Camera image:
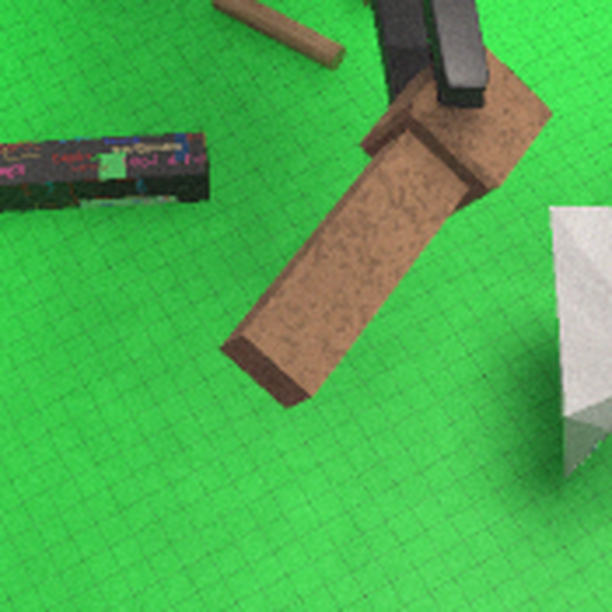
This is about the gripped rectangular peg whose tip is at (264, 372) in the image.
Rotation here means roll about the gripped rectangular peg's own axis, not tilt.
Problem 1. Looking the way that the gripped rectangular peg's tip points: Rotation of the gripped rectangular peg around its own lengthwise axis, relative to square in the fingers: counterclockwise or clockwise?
Counterclockwise
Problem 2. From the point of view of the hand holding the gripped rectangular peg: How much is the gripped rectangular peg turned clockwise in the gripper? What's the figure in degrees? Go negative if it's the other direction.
-24
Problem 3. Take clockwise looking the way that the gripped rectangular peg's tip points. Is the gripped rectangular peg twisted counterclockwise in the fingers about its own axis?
Yes
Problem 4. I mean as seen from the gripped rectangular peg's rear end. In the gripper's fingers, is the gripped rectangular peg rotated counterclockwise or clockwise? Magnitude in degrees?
24 degrees counterclockwise
